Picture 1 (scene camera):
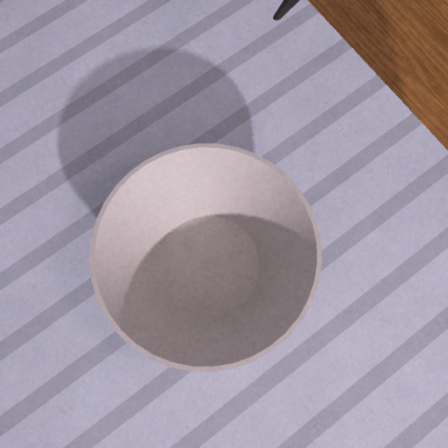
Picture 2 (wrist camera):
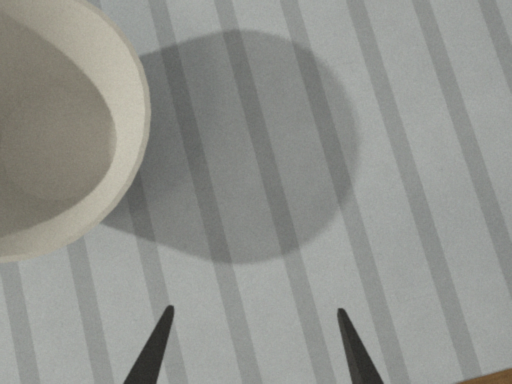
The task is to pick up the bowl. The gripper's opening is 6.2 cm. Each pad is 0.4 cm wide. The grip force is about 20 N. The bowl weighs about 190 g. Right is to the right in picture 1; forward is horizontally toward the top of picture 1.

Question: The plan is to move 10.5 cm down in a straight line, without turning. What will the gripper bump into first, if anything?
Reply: Nothing
